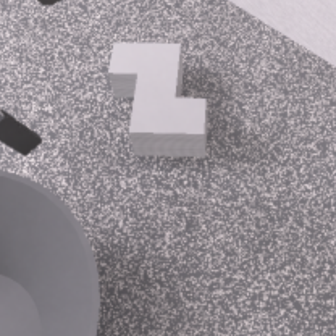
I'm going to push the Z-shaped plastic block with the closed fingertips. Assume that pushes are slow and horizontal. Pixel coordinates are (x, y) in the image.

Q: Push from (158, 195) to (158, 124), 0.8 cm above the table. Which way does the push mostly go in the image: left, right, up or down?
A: up

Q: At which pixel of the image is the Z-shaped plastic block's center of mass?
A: (158, 97)

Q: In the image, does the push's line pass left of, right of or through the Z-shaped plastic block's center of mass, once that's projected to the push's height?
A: Through it

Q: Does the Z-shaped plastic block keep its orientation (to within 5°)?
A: Yes
